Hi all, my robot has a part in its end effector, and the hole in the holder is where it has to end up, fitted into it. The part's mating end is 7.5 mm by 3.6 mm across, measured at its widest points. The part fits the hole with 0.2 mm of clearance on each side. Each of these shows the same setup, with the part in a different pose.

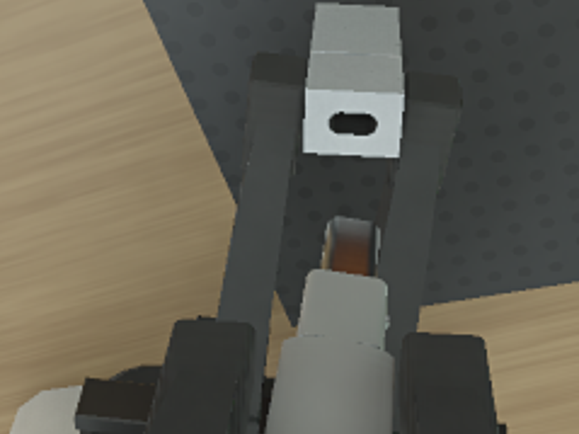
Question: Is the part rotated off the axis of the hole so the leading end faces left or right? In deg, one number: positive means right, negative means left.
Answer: 3
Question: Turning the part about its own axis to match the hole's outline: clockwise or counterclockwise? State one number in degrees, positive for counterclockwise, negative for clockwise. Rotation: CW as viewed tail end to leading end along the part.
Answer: 5
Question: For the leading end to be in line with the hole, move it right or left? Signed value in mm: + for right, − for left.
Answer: -0.5
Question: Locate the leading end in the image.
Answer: (353, 229)
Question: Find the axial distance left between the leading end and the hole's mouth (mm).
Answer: 22.8 mm

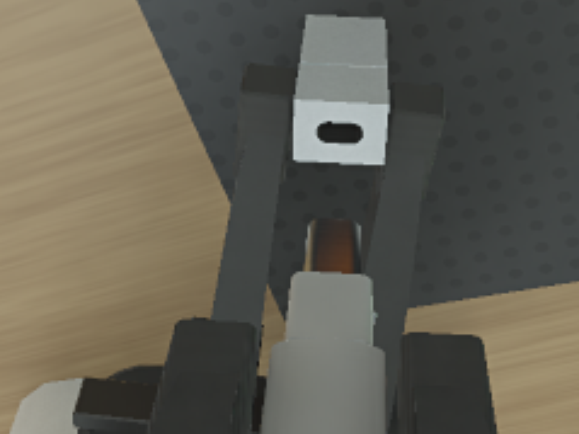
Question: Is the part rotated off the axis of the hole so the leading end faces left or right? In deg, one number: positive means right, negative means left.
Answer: 0
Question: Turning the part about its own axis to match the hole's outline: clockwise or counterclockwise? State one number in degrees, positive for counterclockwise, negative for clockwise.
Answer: 0
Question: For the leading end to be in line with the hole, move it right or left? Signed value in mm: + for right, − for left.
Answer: 0.0
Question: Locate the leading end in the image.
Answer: (334, 228)
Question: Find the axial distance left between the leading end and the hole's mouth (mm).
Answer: 27.4 mm

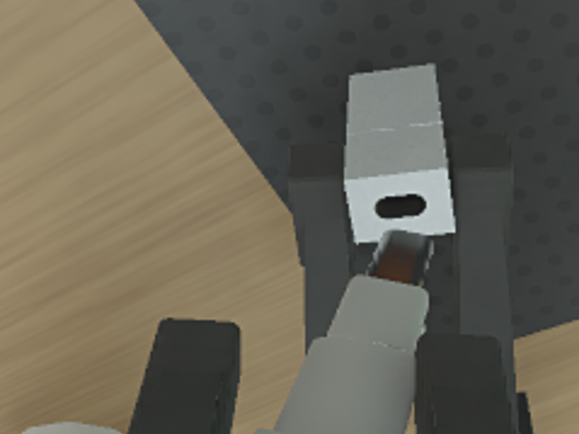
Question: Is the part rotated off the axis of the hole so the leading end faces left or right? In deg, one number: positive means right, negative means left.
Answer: 13
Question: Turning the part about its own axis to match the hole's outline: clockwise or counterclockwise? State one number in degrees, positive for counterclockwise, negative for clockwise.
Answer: 12
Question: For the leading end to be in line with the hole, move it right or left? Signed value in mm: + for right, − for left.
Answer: -0.9
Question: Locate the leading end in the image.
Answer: (407, 241)
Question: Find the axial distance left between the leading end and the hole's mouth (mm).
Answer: 10.9 mm

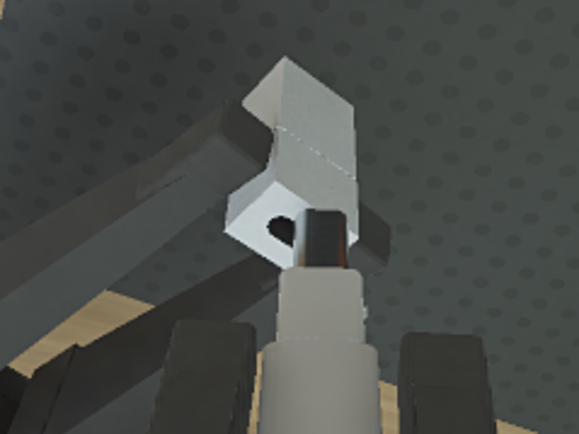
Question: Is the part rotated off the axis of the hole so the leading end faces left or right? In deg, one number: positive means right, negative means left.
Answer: 0
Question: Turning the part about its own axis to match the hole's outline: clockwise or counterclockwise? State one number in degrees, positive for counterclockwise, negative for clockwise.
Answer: -38
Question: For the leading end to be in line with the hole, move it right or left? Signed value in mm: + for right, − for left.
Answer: -4.1
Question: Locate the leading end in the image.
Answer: (321, 219)
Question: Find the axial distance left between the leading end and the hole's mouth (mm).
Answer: 1.1 mm
